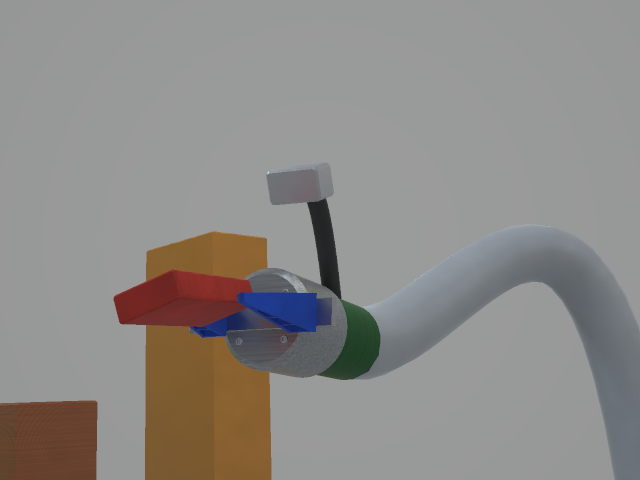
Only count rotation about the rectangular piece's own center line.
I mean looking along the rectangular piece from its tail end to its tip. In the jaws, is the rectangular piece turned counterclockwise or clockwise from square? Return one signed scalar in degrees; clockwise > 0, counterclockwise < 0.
+17.1
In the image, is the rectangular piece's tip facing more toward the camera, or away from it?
Toward
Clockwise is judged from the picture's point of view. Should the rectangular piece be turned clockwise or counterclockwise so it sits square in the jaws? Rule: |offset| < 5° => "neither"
Clockwise
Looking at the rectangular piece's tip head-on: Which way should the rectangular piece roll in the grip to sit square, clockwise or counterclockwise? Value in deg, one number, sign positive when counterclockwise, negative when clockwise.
-17.1
